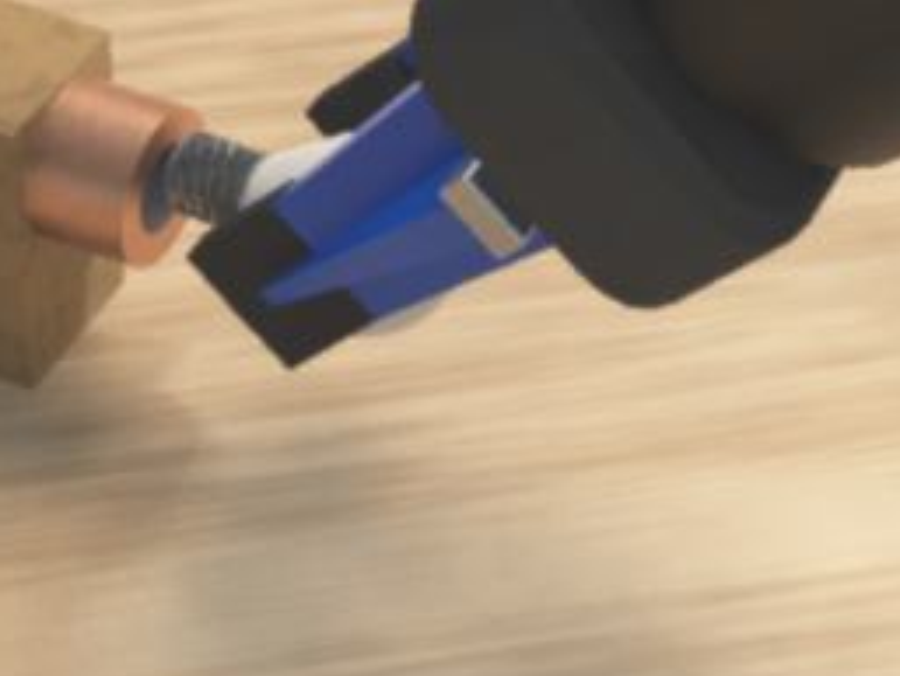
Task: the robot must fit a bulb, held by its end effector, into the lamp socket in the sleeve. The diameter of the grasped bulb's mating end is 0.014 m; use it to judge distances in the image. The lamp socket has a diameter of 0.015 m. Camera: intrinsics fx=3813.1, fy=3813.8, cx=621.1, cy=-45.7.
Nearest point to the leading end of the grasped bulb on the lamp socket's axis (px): (177, 192)
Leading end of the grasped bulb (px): (184, 169)
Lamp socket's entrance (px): (164, 187)
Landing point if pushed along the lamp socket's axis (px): (170, 165)
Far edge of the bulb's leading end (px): (201, 175)
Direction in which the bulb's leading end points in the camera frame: [-0.90, -0.29, 0.33]
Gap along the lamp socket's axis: 2 mm
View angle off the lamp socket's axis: 67 deg
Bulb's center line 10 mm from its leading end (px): (240, 189)
